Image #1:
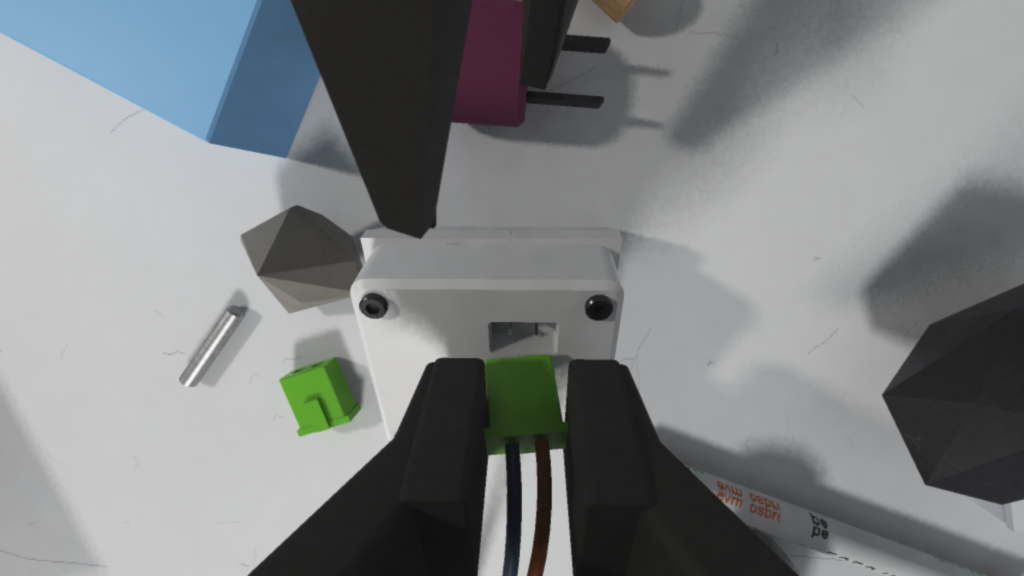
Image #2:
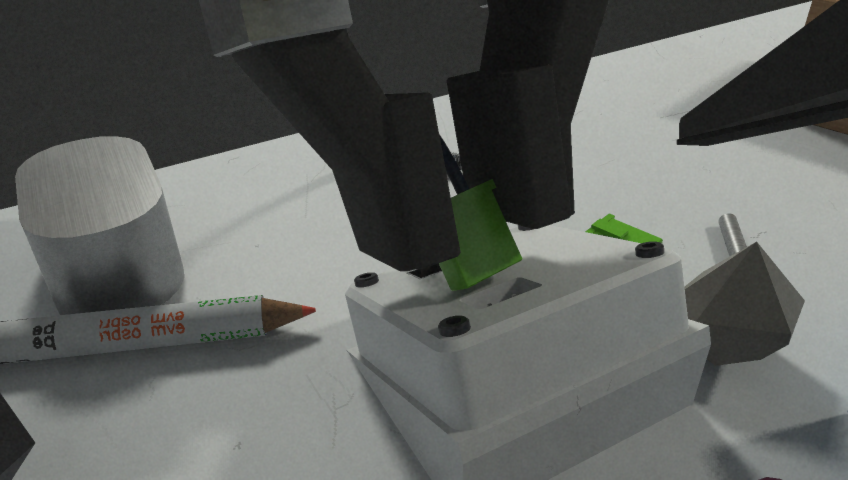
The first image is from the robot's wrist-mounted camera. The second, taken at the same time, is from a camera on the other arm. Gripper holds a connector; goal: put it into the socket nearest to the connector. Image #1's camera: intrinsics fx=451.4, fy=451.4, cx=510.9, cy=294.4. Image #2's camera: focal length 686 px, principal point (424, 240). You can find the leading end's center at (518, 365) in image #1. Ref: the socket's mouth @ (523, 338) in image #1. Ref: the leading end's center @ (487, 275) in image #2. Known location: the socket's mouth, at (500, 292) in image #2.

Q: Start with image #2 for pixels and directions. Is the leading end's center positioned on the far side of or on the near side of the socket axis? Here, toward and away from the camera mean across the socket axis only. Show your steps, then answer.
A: Image #2: leading end at (487, 275), socket at (500, 292)
Image #1: leading end at (518, 365), socket at (523, 338)
Let g be the gap along the axis, d the offset away from image #2's camera, and s the offset to the right in image #2
s ≈ -2.1 mm
In image #2 it looks 4.0 mm out along the axis: 0.94 g + 0.34 d = 4.0
In image #1 it looks -1.1 mm across the axis (right is positive): -0.47 d - 0.88 s = -1.1
Solving: g = 2.0 mm, d = 6.3 mm
So: Far side
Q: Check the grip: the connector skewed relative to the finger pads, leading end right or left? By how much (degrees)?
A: Right, 7°
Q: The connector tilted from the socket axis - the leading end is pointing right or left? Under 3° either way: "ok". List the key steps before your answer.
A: Leading end at (487, 275)
10 mm back along its center line: (467, 232)
If it were straight, that would be at (478, 230)
The difference has a component of 11.2 px left
At about 4.77 px/mm, that's 11.2 / 4.77 = 2.3 mm
Its tail end leans asin(2.3 / 10) = 13° that way, so its leading end points right
So: Right
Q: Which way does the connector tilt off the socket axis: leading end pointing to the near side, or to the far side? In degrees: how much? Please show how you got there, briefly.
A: If it were straight, the connector would be seen about 72° from end-on
It's seen about 83° from end-on
Its tail end leans 83 - 72 = 11° to the far side, so its leading end points to the near side
So: Near side, 11°
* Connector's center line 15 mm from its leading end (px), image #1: (525, 428)
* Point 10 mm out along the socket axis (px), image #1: (522, 369)
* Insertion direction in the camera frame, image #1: [0.03, -0.56, 0.83]
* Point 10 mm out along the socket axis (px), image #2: (492, 246)
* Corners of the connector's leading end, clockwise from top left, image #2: (450, 291), (505, 263), (524, 259), (466, 289)
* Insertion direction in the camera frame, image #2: [0.20, 0.95, 0.25]
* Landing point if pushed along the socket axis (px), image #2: (488, 284)
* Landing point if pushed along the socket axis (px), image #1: (518, 359)
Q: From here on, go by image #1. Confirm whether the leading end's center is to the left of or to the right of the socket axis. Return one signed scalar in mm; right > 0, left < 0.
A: -1.0
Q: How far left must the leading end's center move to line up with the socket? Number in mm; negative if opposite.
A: -1.0
